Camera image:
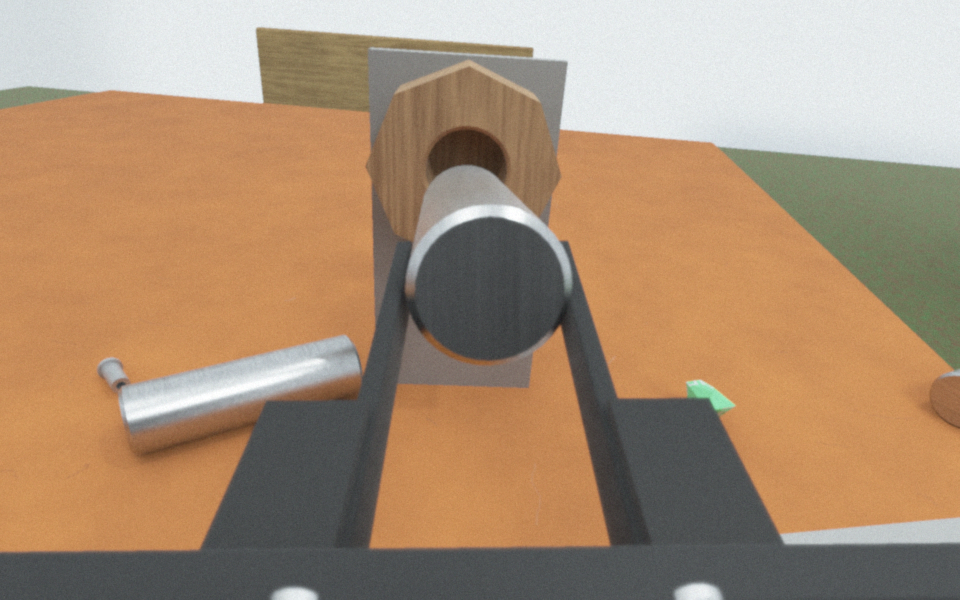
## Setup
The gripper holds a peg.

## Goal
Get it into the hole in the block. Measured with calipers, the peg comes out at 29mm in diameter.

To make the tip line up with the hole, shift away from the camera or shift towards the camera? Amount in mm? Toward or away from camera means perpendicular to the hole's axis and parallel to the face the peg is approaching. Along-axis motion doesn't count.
Towards, 4 mm

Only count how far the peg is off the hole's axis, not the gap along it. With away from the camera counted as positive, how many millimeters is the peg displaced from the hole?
4 mm

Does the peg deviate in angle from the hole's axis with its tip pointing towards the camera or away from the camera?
Away

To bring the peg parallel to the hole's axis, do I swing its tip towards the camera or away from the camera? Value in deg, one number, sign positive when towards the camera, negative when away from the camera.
10

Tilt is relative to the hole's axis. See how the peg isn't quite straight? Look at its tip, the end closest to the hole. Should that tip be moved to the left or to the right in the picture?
Right

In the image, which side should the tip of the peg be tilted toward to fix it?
Right

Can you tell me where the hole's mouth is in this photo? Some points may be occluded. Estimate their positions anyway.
[466, 171]

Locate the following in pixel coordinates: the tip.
[466, 209]

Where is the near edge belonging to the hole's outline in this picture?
[465, 130]

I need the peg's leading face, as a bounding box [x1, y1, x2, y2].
[427, 170, 504, 248]

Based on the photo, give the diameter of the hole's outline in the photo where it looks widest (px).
82 px

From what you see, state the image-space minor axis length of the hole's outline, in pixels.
80 px

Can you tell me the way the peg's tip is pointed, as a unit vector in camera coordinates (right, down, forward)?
[-0.06, -0.29, 0.95]

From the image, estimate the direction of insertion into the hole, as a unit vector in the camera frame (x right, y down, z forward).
[-0.03, -0.46, 0.89]

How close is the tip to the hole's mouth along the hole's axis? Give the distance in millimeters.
Hard to tell from nearly end-on: probably 17 to 41 mm. A look from the side would help.

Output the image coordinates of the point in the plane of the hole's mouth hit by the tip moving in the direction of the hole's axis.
[465, 181]

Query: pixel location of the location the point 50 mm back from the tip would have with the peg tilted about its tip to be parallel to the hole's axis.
[467, 273]

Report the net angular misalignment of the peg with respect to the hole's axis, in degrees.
10°
